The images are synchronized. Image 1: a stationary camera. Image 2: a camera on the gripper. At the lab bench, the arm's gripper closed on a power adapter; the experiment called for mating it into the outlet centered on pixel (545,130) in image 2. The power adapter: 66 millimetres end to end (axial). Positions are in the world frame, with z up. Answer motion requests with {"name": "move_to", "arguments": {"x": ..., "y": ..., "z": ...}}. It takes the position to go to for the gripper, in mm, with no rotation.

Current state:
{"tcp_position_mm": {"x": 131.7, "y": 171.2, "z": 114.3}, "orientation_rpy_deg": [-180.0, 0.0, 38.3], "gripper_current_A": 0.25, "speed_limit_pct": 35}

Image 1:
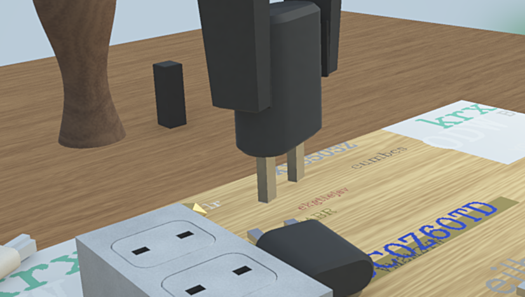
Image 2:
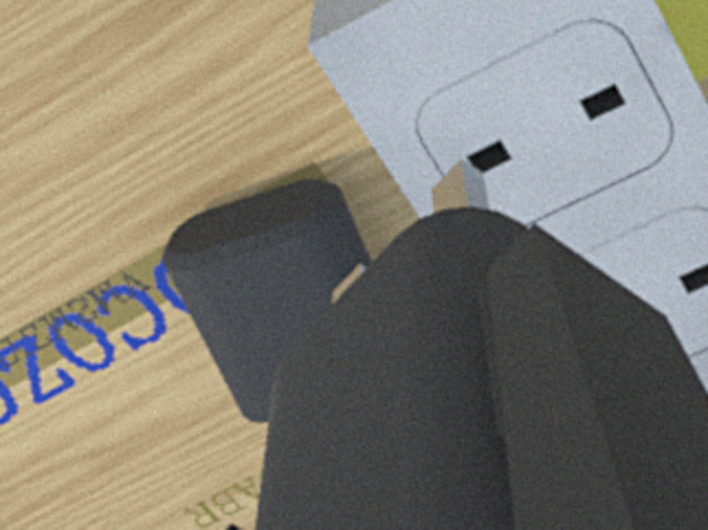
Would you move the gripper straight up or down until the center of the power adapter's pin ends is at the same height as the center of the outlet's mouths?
{"name": "move_to", "arguments": {"x": 131.7, "y": 171.2, "z": 77.0}}
